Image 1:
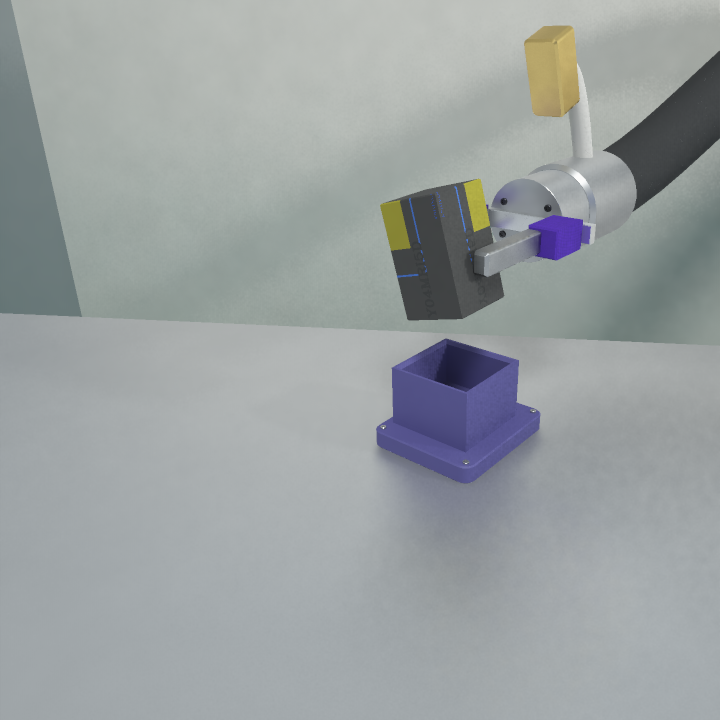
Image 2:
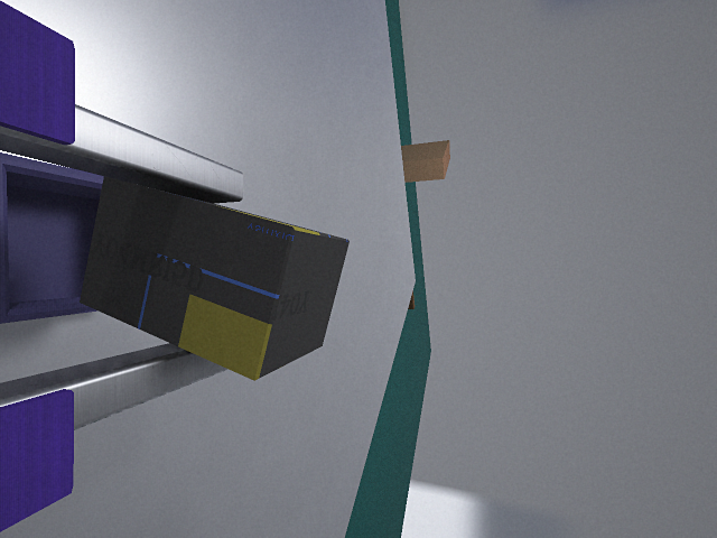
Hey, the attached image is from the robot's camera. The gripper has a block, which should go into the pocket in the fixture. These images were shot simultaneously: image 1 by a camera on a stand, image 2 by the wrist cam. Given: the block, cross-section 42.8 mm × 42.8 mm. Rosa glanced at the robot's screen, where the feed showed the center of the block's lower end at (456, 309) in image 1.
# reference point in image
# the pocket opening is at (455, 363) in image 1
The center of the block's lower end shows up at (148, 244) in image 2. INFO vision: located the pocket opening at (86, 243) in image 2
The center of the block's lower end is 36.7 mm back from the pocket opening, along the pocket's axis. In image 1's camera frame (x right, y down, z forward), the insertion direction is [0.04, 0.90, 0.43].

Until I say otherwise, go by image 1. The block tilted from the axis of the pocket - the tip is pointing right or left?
Right
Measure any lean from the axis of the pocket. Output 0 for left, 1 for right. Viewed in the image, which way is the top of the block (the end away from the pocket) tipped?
0
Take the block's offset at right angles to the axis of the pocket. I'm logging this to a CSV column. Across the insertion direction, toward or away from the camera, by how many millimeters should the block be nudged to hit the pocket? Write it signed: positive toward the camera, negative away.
1.3
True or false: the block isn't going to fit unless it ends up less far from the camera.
True
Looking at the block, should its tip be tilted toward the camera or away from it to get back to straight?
away
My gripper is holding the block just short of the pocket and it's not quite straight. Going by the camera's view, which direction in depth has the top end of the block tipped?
Away from the camera
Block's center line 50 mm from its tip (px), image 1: (438, 228)
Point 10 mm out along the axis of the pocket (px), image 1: (455, 349)
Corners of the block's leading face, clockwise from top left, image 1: (409, 320), (450, 300), (503, 297), (462, 319)
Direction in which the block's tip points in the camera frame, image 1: [0.25, 0.94, 0.26]
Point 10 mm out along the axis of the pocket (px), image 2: (102, 243)
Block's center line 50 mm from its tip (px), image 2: (254, 280)
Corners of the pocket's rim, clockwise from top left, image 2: (9, 170), (139, 195), (141, 296), (13, 309)
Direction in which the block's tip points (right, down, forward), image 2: [-0.91, -0.27, 0.31]
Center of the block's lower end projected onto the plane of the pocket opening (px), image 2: (84, 245)
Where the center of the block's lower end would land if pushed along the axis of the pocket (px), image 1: (455, 363)
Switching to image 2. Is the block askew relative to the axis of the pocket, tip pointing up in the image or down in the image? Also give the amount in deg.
Up, 15°
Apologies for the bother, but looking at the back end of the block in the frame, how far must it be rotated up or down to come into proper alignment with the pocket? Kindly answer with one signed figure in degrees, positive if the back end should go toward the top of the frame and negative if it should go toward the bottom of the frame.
+15°
